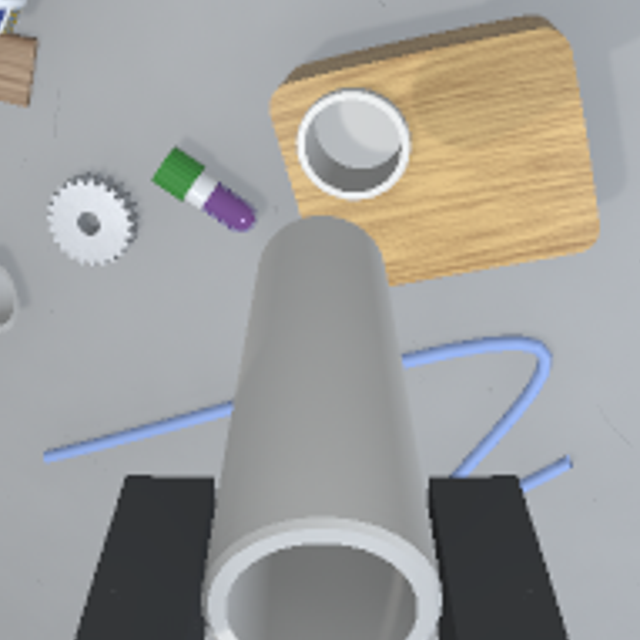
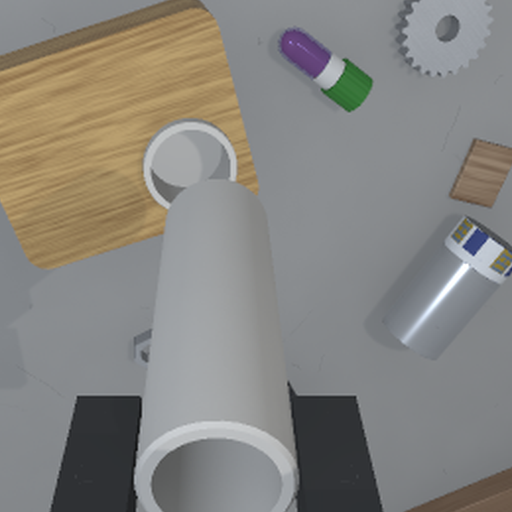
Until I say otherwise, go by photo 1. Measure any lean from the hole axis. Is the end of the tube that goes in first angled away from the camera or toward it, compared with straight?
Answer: away

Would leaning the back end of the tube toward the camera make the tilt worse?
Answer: Yes

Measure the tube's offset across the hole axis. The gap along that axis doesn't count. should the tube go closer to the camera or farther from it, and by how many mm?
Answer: closer to the camera, 8.0 mm

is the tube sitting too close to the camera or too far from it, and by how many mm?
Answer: too far from the camera, 8.0 mm

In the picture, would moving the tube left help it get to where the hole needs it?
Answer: Yes

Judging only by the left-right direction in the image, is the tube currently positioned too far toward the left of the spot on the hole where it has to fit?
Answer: No

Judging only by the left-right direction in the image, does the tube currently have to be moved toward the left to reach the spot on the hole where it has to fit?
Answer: Yes

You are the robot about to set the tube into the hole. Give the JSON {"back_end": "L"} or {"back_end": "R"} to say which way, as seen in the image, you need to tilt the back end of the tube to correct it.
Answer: {"back_end": "L"}

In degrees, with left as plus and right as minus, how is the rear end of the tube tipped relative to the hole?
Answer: -6.5°
